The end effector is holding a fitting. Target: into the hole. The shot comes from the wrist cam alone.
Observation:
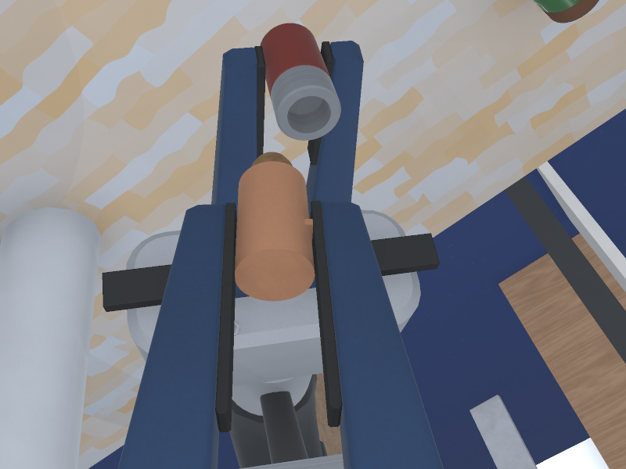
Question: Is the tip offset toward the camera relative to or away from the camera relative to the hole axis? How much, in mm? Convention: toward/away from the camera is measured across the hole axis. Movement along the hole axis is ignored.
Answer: away, 3.7 mm

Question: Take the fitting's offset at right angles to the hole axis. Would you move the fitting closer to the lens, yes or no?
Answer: Yes

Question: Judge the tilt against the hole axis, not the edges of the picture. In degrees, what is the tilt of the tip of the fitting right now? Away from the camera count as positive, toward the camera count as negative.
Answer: +2°

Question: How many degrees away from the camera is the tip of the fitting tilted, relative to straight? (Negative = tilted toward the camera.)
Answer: 2°

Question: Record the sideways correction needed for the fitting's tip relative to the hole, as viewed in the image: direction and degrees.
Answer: Left, 7°

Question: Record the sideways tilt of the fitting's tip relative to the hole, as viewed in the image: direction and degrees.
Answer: Right, 7°
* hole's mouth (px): [309, 115]
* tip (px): [271, 165]
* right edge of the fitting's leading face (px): [288, 161]
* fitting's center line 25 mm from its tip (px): [274, 269]
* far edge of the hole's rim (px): [313, 132]
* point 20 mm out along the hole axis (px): [332, 187]
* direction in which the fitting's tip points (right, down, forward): [-0.06, -0.71, 0.70]
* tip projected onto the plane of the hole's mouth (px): [266, 143]
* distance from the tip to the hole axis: 9.7 mm
